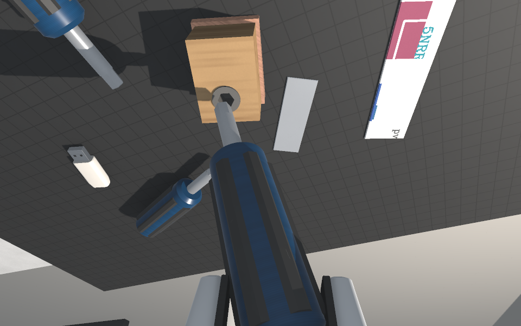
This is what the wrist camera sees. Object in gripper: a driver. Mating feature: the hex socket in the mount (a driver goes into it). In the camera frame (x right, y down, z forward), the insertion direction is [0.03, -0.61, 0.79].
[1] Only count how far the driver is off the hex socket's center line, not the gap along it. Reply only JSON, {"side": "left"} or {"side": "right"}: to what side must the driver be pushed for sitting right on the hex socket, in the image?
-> {"side": "right"}

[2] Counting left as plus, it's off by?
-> 0.9 mm

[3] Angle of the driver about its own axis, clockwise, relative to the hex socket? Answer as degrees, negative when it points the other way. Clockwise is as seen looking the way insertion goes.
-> 2

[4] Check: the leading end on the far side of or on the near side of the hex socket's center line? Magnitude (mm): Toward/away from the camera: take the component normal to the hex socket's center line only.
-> Near side, 0.3 mm

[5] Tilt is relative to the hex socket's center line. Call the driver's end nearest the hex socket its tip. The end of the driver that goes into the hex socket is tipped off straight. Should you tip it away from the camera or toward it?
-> away

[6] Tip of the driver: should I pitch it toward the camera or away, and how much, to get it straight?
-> Away, 4°

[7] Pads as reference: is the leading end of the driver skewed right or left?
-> Left

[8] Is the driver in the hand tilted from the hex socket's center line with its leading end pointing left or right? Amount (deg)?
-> Left, 18°

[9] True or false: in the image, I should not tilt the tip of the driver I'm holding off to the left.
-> True

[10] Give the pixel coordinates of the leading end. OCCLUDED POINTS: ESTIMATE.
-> (222, 107)

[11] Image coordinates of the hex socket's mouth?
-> (226, 100)

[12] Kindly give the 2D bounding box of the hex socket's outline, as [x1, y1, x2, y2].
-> [218, 93, 233, 106]

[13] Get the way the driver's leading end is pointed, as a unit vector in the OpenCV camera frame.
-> [-0.25, -0.71, 0.66]

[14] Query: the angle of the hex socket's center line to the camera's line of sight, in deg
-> 28°

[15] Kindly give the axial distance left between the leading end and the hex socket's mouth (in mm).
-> 9.6 mm

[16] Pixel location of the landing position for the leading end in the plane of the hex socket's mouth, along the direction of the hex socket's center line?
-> (224, 99)

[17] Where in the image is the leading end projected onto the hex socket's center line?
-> (223, 108)

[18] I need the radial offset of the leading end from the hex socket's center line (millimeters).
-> 0.9 mm
